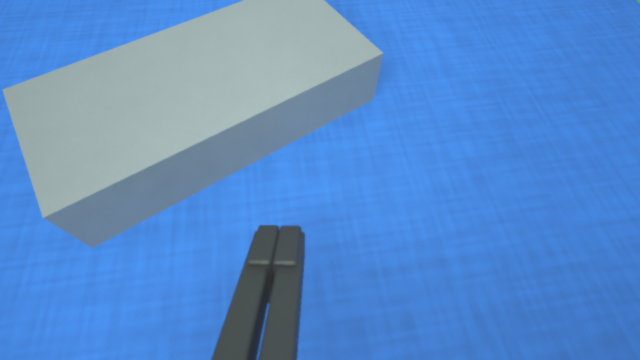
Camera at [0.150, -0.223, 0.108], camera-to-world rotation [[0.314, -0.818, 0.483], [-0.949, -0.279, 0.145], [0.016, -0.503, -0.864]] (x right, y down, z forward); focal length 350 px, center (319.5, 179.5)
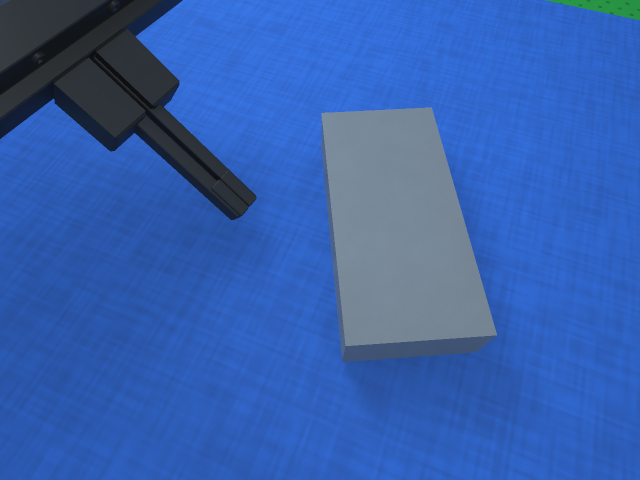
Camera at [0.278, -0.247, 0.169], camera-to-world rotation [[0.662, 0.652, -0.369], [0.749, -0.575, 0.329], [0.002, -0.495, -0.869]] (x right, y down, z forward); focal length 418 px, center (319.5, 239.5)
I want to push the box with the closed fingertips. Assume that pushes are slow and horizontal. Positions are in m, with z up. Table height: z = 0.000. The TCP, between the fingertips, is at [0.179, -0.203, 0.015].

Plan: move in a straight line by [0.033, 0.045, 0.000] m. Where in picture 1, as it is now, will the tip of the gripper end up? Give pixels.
[192, 115]

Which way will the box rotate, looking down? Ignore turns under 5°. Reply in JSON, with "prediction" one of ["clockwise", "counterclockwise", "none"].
{"prediction": "clockwise"}
